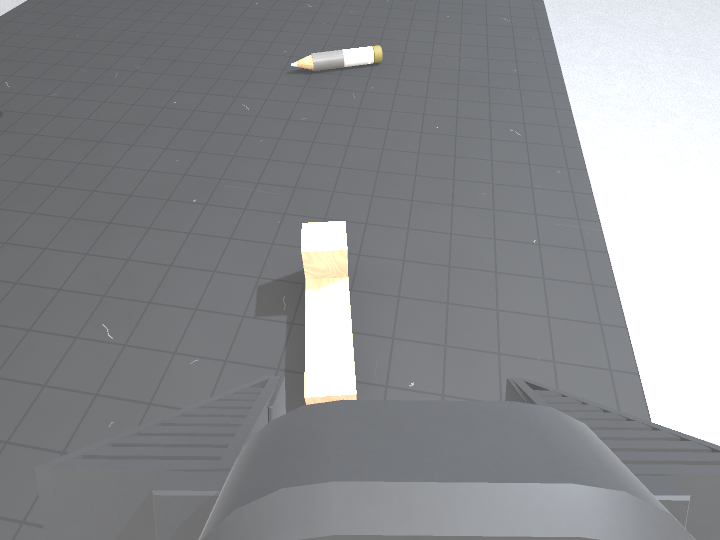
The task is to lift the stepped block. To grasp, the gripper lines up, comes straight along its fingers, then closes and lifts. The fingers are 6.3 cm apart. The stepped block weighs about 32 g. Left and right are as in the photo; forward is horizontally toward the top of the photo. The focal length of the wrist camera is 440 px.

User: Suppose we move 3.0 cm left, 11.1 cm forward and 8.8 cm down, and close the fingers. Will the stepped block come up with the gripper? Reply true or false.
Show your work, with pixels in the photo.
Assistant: Open fingertips: [273, 281] and [378, 282]
Their height above the table: 1.1 cm
Way in: clear.
The fingers overlap it by 1.6 cm from their tips.
Width at the pads: 2.6 cm
Once gripped, the pads press on it head-on.
Weight: about 32 g
Center of mass: [327, 303]
The pads can hold that.
Answer: true

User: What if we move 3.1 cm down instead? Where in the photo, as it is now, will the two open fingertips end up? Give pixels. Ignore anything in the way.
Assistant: [297, 435] and [481, 437]

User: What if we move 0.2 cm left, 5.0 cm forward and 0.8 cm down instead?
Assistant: [297, 279] and [466, 281]

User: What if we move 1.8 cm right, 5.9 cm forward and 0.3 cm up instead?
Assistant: [349, 242] and [520, 243]

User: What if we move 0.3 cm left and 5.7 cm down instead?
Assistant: [295, 459] and [458, 460]

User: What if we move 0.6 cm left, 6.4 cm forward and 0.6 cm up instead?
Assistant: [286, 226] and [457, 227]

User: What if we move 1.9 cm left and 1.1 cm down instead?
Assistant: [227, 413] and [432, 415]

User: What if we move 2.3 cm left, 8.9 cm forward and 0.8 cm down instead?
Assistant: [256, 206] and [402, 208]

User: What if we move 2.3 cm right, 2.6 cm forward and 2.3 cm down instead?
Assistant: [363, 356] and [535, 357]
